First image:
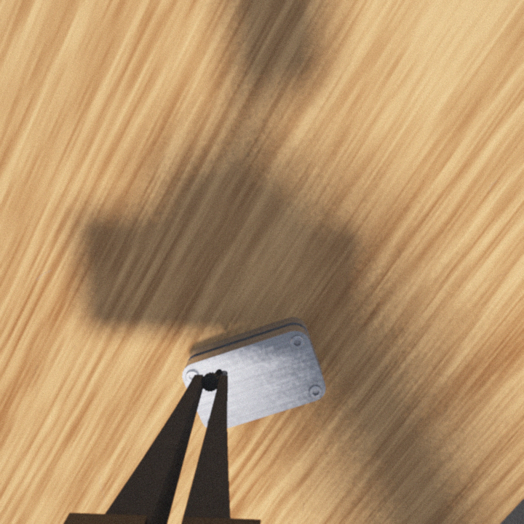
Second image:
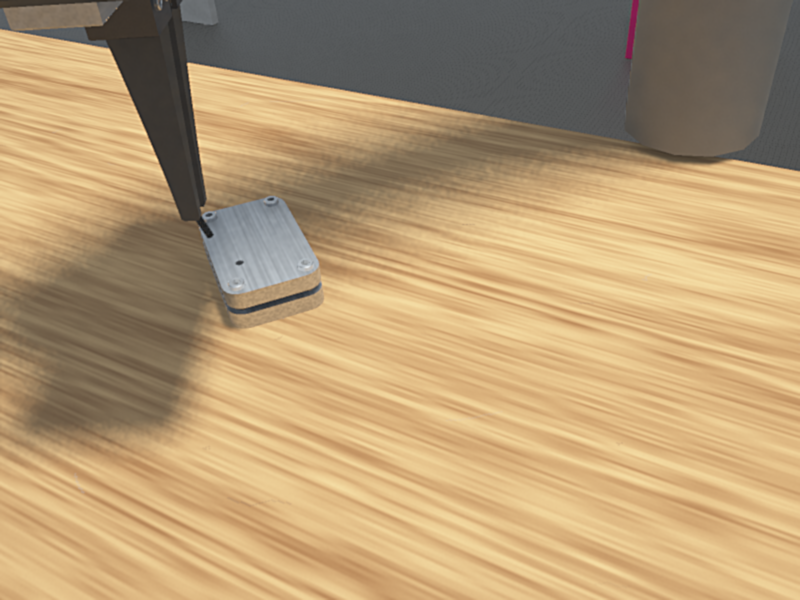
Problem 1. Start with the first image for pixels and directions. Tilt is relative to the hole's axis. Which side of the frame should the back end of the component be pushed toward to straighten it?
Right
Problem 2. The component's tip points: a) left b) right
b
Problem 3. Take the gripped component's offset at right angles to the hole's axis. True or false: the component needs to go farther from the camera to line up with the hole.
True
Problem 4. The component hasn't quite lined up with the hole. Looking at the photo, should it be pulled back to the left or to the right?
It should be pulled back to the right.
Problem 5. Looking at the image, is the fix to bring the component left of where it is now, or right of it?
The fix is to bring it right.
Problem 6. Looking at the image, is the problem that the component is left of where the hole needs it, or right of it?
It's left of it.
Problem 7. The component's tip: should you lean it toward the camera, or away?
toward
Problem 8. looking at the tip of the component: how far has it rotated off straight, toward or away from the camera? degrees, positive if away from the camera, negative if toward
+14.4°
